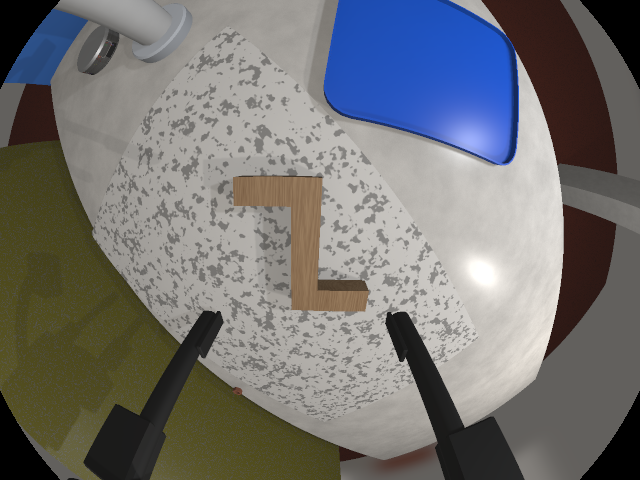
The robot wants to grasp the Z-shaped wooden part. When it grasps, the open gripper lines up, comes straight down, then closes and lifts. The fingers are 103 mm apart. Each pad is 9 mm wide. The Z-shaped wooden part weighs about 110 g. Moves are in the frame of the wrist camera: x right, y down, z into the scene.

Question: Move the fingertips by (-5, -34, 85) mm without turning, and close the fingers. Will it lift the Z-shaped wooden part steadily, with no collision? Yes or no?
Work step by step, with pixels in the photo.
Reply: Open fingertips: (252, 254) and (357, 253)
Their height above the table: 30 mm
Way in: clear.
Between the pads: nothing. They close 5 mm short of it.
Answer: No

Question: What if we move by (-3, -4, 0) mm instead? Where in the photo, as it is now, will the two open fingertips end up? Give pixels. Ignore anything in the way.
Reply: (217, 309) and (381, 311)

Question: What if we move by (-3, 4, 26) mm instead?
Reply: (233, 310) and (371, 311)
